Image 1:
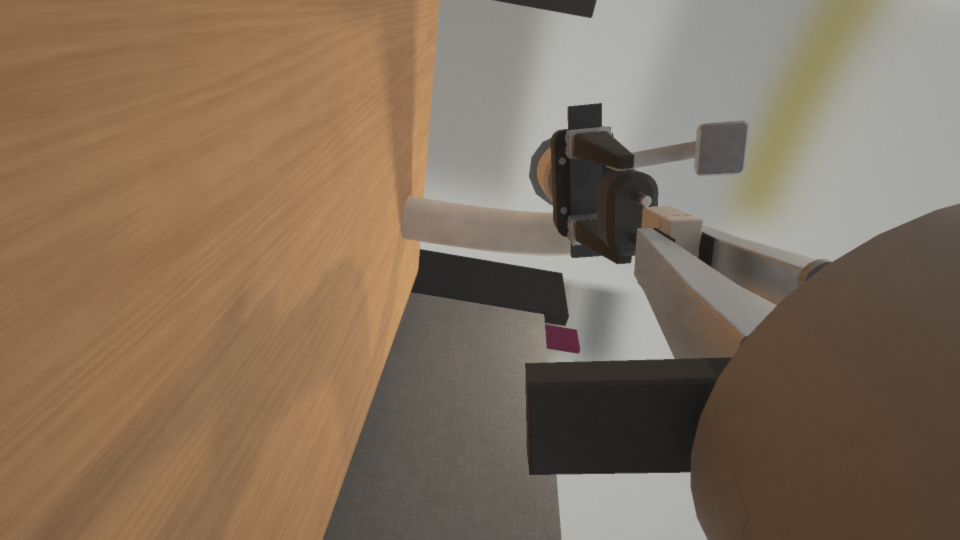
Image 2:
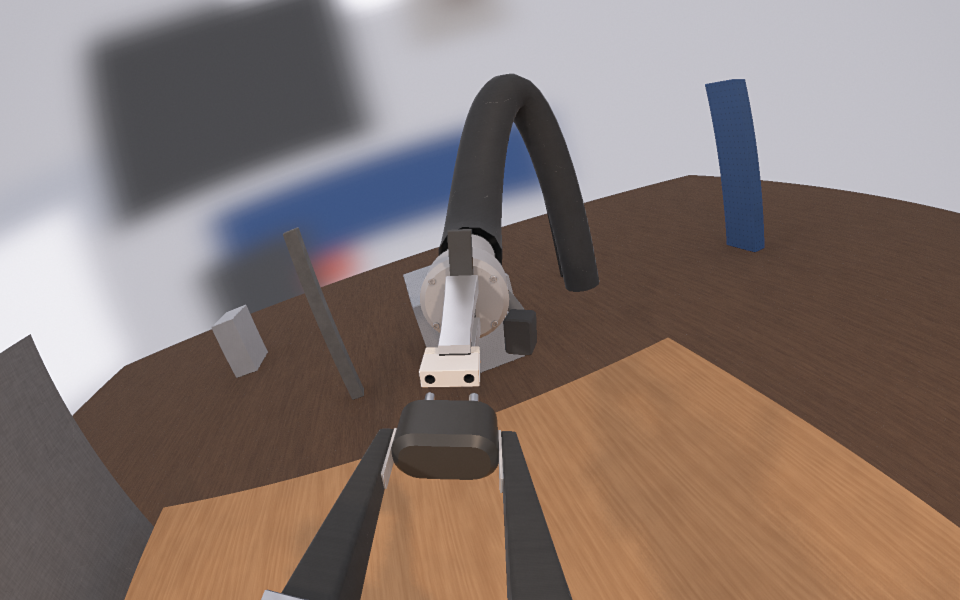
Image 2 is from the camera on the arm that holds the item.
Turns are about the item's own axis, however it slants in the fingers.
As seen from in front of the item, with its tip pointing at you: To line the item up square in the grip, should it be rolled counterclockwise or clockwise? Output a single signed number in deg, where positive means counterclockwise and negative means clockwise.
0
